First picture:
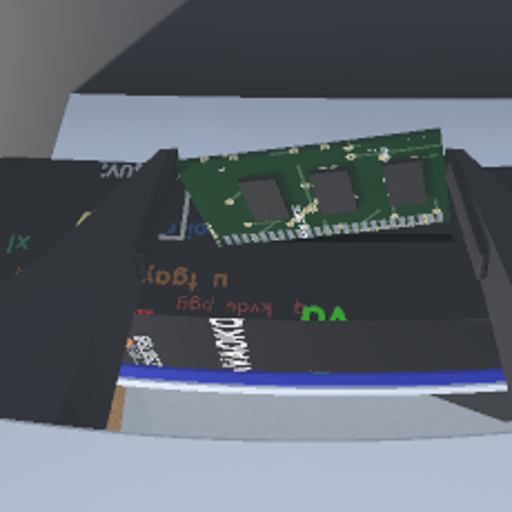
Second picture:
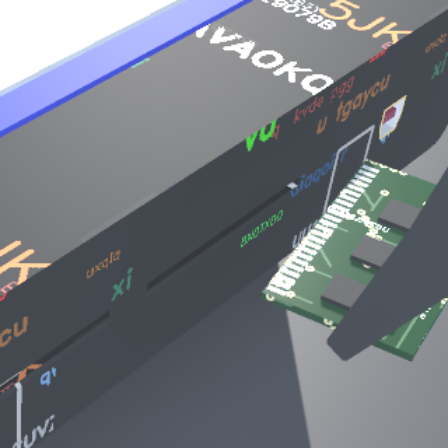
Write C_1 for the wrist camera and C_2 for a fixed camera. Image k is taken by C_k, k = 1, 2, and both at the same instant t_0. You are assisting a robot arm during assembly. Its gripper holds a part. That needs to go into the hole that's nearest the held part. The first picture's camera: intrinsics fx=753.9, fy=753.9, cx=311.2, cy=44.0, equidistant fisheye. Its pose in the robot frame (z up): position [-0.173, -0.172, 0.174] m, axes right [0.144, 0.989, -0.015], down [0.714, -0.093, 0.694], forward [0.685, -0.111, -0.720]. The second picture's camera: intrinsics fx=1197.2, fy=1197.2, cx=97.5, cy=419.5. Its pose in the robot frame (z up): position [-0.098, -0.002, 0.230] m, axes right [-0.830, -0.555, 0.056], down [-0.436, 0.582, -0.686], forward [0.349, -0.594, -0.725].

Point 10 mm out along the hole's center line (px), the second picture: (267, 254)
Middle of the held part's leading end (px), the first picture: (331, 232)
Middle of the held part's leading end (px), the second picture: (316, 224)
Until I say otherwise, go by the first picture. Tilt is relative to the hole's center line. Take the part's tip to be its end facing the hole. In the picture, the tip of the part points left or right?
right
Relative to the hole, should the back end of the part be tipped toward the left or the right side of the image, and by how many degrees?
Toward the right side, 11 degrees
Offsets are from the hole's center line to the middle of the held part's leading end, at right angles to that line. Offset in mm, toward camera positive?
10 mm
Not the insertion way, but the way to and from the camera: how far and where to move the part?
10 mm farther from the camera
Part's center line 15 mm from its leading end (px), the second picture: (387, 251)
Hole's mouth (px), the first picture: (347, 236)
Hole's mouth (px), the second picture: (229, 232)
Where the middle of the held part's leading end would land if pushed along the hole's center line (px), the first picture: (330, 270)
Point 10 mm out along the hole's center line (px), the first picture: (348, 214)
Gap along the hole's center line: 17 mm
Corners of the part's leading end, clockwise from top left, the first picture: (221, 239), (446, 215), (447, 221), (220, 246)
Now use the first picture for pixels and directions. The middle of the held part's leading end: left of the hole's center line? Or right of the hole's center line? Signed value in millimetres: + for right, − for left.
-4
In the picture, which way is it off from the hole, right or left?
left
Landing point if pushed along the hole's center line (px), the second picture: (247, 187)
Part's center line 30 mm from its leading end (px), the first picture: (303, 148)
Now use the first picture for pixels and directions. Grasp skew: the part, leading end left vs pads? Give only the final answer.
No
